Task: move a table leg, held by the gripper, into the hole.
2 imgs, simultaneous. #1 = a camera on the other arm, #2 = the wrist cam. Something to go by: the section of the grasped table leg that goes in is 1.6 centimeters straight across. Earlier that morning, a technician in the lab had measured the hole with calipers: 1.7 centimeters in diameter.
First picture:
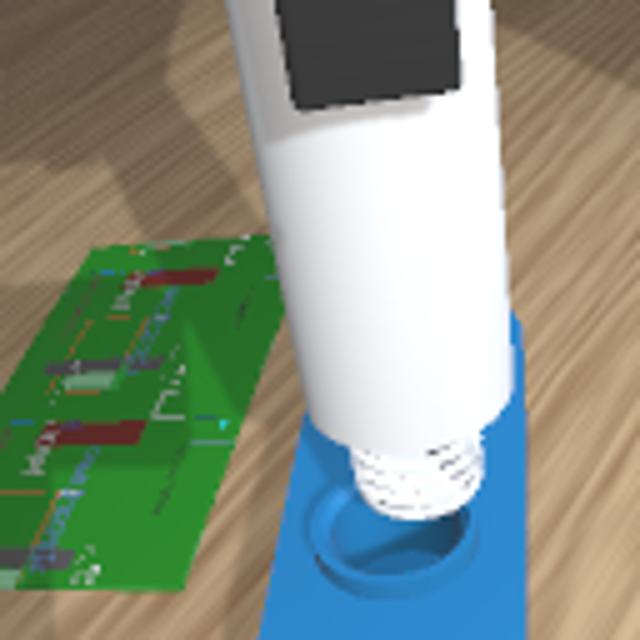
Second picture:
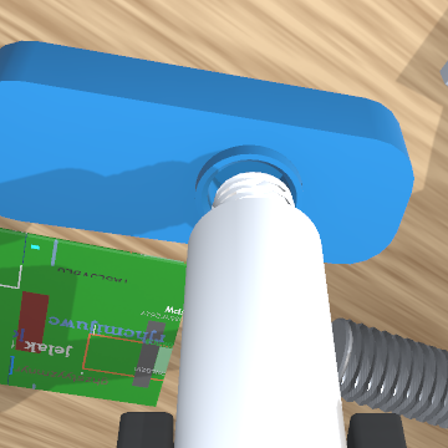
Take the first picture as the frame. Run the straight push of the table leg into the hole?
No. Shift the table leg 4.1 mm left and 0.6 mm to the far side. Then push it straight in.
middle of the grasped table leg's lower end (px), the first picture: (420, 478)
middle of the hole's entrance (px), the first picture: (393, 520)
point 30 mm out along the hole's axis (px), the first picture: (363, 329)
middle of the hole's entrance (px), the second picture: (249, 199)
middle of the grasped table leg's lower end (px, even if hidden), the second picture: (253, 203)
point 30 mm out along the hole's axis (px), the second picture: (252, 299)
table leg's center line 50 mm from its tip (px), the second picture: (259, 402)
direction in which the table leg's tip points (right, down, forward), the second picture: [-0.05, -0.63, 0.78]
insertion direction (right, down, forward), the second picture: [-0.06, -0.63, 0.78]
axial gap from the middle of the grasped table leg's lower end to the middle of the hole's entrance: 7.0 mm
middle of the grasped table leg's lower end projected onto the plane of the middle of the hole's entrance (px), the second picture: (252, 183)
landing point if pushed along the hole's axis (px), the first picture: (425, 518)

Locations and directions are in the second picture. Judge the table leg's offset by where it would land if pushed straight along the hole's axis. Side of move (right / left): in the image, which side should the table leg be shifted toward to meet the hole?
Left

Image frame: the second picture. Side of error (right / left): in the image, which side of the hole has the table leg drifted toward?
Right
